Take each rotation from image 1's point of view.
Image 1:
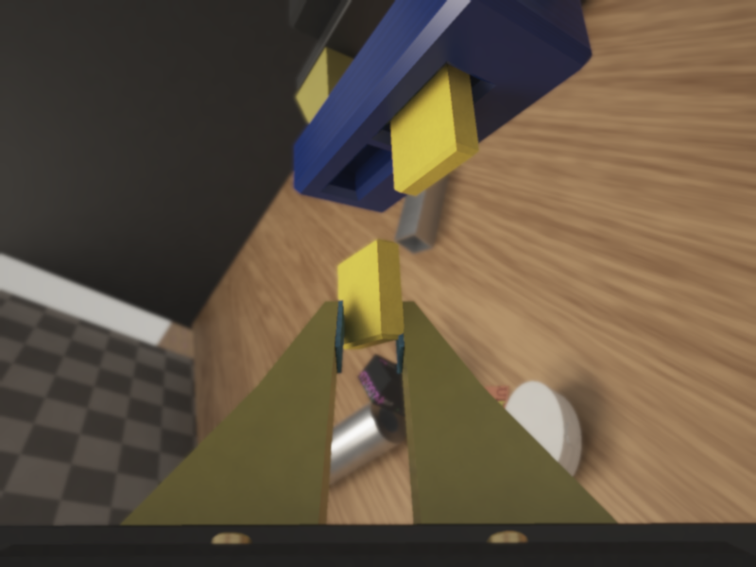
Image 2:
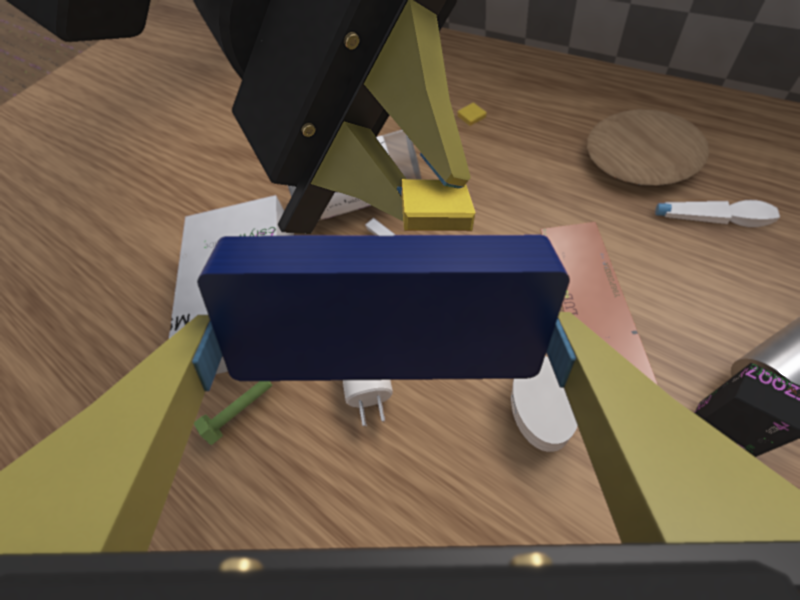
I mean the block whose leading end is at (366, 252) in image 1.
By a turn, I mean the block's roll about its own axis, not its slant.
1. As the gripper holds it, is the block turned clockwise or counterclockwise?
Clockwise
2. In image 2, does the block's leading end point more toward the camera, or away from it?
Toward
